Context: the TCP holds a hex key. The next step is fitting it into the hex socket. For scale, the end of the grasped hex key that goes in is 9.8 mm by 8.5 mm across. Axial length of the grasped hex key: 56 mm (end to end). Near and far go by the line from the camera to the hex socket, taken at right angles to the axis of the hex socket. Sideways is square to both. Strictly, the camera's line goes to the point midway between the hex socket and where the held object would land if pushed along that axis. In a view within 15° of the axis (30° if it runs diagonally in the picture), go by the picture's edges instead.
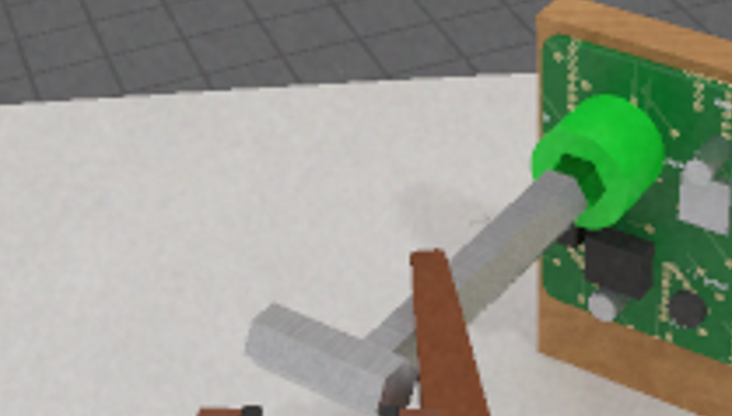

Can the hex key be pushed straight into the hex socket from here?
Yes. It's lined up and straight, so push it straight in.
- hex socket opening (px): (578, 180)
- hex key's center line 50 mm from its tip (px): (374, 374)
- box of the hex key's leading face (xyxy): [541, 171, 585, 216]
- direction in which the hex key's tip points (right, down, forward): [0.59, -0.52, 0.62]
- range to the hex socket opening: 26.1 cm
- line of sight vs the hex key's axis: 45.0°
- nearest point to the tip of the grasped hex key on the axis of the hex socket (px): (563, 195)
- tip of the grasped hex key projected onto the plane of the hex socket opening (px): (578, 179)
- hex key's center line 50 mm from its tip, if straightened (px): (375, 374)
